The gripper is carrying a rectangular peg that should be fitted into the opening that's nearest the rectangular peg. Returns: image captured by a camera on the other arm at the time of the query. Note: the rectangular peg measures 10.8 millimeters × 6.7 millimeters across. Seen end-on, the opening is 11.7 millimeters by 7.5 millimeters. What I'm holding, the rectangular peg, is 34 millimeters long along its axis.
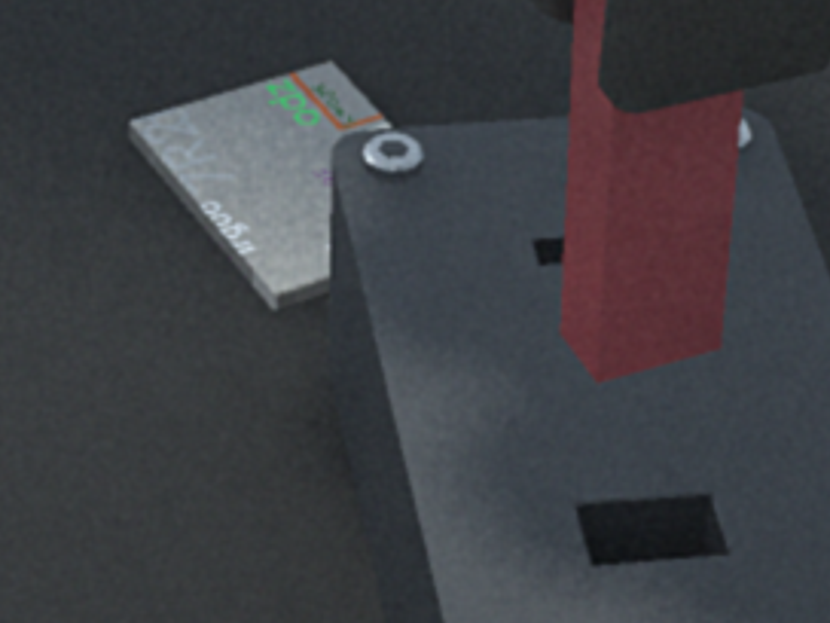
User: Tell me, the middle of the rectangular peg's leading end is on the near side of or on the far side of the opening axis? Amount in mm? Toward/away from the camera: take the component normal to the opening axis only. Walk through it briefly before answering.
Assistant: Leading end at [640, 341], opening at [652, 528]
Gap along the axis ≈ 18.8 mm
Pushed straight in, it lands at [620, 520]
Its miss has a component of 3.6 px to the far side
Scale that way ≈ 8.07 px/mm
Offset = 3.6 / 8.07 = 0.4 mm
Answer: Far side, 0.4 mm
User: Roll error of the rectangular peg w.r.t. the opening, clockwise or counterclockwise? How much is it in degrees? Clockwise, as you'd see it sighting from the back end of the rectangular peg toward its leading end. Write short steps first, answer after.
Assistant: Across its leading end, its midline runs from [578, 358] to [701, 324]
Matched to the opening, that would run from [573, 348] to [707, 335]
So it's rolled about 15° counterclockwise
Answer: Counterclockwise, 15 degrees
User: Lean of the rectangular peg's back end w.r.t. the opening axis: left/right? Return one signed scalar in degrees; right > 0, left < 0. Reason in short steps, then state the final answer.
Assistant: Leading end at [640, 341]
10 mm back along its center line: [647, 235]
If it were straight, that would be at [651, 237]
The difference has a component of 4.5 px left
At about 13.04 px/mm, that's 4.5 / 13.04 = 0.3 mm
Its back end leans asin(0.3 / 10) = 2° that way, so its leading end points right
Answer: -2
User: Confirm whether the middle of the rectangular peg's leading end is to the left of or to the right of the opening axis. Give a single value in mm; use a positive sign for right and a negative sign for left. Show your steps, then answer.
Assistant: Leading end at [640, 341], opening at [652, 528]
Gap along the axis ≈ 18.8 mm
Pushed straight in, it lands at [620, 520]
Its miss has a component of 31.8 px left
Scale that way ≈ 12.01 px/mm
Offset = 31.8 / 12.01 = 2.6 mm
Answer: -2.6
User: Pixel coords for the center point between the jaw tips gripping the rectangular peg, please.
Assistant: [674, 35]
